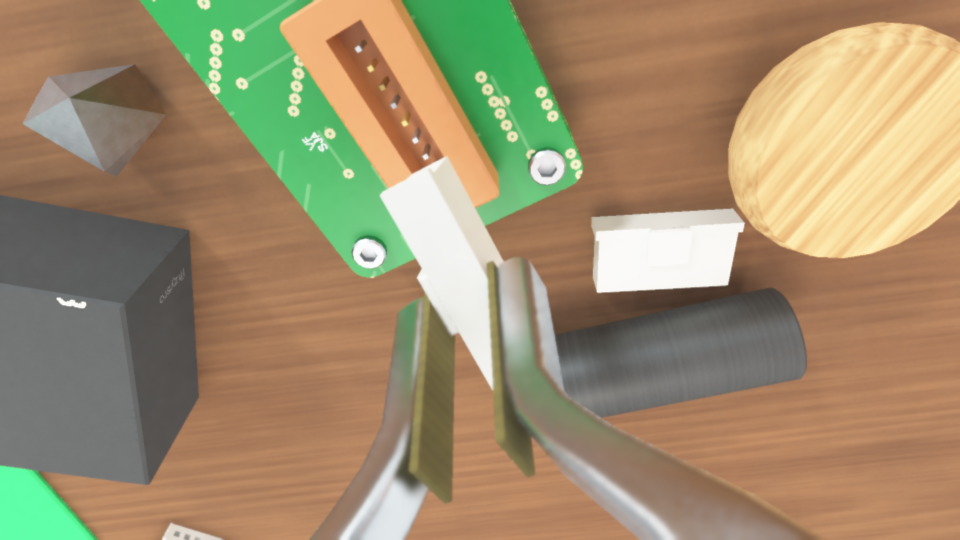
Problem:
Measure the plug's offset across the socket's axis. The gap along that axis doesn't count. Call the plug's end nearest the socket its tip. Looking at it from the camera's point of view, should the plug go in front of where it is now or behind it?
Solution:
front
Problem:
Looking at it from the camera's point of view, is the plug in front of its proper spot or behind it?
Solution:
behind
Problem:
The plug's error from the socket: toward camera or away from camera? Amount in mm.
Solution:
Away from camera, 12 mm.
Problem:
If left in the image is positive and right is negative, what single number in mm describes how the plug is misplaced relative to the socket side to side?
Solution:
-14 mm
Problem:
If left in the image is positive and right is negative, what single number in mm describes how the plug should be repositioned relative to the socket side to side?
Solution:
+14 mm
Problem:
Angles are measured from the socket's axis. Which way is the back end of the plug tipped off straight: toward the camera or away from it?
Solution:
The back end is tipped toward the camera.
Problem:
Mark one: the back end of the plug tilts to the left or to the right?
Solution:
left
